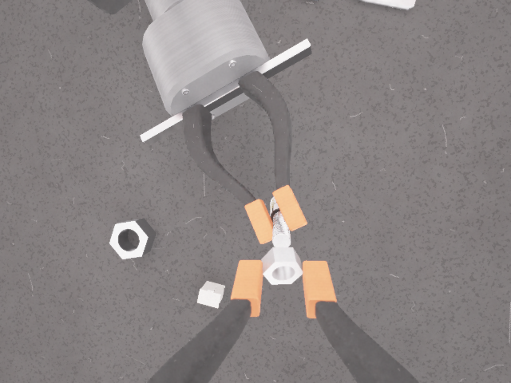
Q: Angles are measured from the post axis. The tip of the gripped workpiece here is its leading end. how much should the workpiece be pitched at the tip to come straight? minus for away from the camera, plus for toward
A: -21°

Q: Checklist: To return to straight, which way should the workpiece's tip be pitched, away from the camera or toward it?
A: The tip should be pitched 21° away from the camera.

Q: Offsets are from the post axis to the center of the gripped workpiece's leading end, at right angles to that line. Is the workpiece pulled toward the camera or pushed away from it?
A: pulled

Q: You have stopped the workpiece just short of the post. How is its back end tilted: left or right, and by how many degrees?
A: Right, 6°
